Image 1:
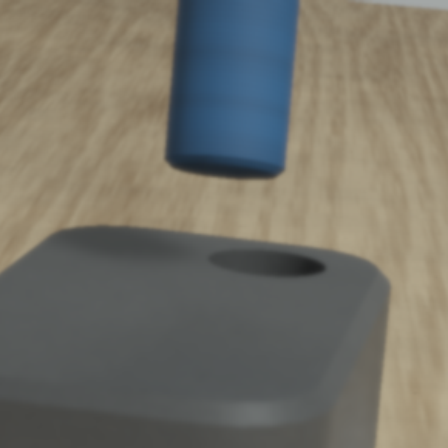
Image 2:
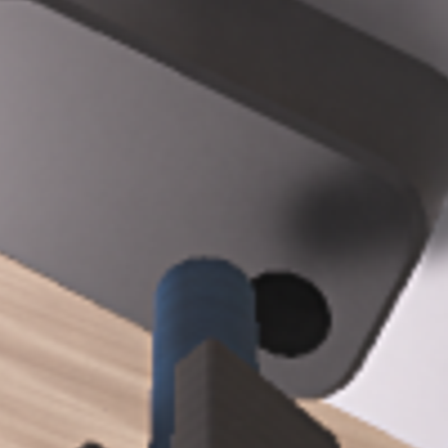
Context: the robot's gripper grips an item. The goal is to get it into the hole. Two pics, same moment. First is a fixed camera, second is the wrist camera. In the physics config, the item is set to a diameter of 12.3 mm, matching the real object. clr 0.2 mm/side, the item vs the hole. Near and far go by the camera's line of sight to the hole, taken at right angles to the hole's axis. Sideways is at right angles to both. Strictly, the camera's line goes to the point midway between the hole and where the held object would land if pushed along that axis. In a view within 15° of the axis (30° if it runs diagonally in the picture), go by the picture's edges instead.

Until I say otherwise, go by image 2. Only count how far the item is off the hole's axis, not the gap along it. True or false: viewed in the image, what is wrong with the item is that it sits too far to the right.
False
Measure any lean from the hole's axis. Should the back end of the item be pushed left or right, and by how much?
Left, 18°
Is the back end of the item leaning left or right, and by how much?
Right, 18°
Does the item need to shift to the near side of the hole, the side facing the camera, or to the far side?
far
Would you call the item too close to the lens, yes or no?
Yes
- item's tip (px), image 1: (224, 171)
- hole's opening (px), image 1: (267, 262)
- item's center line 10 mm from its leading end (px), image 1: (232, 73)
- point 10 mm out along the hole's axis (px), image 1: (274, 170)
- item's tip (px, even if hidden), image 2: (205, 296)
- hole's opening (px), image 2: (283, 314)
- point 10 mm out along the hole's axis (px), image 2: (263, 350)
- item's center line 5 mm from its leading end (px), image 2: (205, 318)
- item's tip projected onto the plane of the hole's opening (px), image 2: (230, 258)
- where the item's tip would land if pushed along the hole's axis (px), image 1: (216, 277)
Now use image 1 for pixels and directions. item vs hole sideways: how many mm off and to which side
5.2 mm, left
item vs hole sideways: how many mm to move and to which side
5.2 mm, right
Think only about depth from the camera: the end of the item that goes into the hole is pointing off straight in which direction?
Toward the camera
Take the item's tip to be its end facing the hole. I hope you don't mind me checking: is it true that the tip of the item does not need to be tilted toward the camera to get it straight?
Yes
